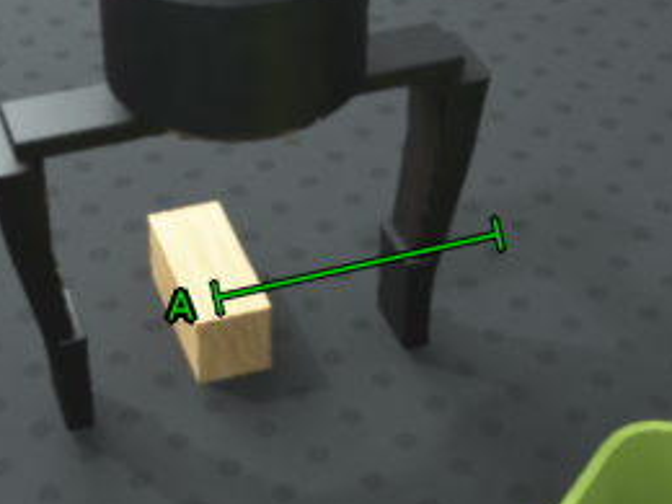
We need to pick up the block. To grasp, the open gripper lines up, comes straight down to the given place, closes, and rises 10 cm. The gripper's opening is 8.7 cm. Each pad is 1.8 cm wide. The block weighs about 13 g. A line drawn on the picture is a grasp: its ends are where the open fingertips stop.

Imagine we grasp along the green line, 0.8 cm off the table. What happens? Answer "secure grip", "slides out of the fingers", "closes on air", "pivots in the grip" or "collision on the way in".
collision on the way in
